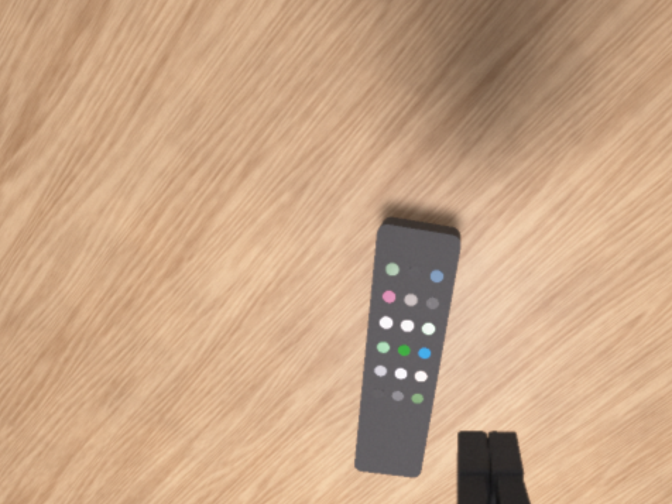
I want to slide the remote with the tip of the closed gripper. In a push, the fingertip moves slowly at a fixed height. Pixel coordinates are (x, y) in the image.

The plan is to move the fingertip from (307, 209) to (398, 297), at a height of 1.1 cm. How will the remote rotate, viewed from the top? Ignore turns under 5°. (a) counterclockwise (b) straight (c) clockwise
c
